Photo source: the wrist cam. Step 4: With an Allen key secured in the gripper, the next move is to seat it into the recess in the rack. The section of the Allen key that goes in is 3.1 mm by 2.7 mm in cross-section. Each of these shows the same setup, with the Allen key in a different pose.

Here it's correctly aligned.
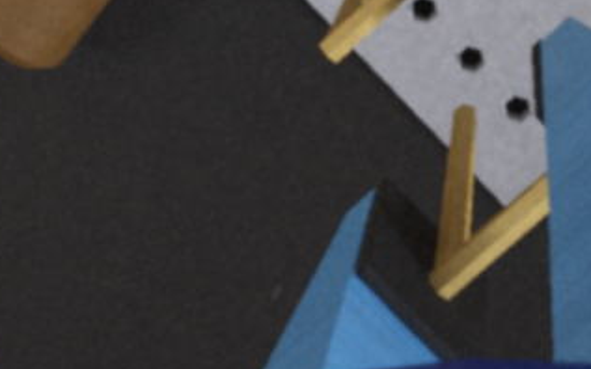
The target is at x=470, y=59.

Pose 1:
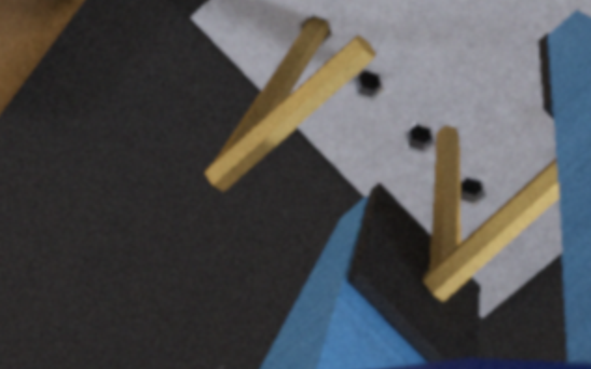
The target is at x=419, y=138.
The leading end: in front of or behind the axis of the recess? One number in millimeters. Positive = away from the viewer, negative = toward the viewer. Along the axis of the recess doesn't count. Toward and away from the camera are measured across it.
-5.0
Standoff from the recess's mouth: 9.4 mm

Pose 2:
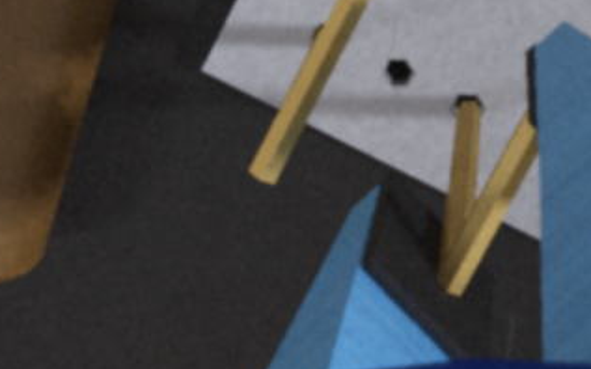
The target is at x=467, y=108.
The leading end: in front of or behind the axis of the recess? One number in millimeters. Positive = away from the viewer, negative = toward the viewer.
-0.1
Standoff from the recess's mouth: 1.5 mm
